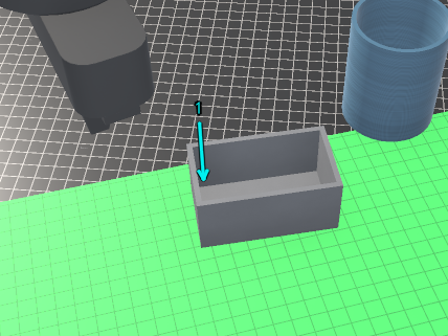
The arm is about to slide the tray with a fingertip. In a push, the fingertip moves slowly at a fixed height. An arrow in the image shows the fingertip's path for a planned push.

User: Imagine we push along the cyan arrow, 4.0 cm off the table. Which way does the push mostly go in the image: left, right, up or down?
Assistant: down

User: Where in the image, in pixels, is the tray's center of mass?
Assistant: (263, 190)

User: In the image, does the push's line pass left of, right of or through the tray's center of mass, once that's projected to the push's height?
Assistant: Left of it

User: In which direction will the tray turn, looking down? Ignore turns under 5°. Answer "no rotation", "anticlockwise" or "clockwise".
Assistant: anticlockwise
